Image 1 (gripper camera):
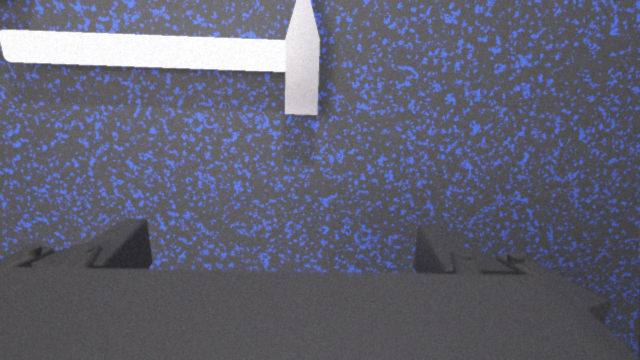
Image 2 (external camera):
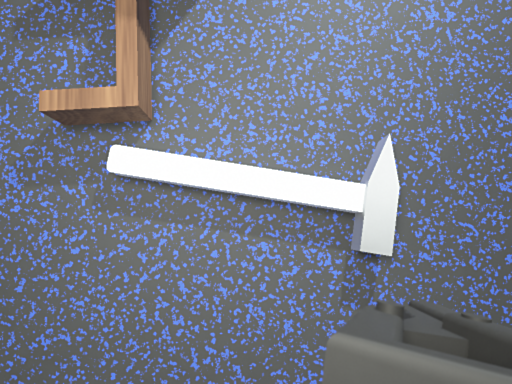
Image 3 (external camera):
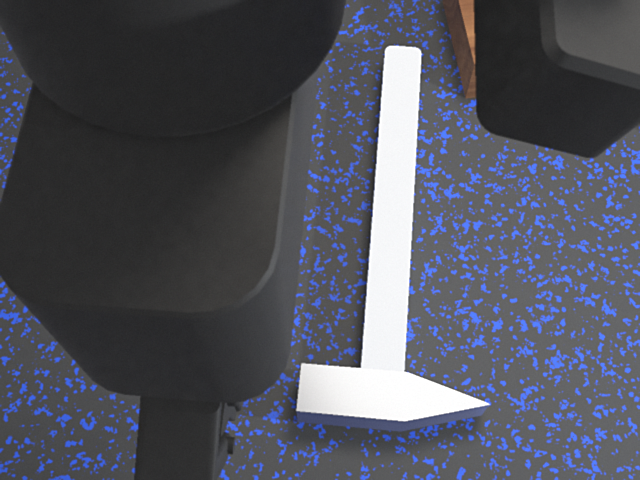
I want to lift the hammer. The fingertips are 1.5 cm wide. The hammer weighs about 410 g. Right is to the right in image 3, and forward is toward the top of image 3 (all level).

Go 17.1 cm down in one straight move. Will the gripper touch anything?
No
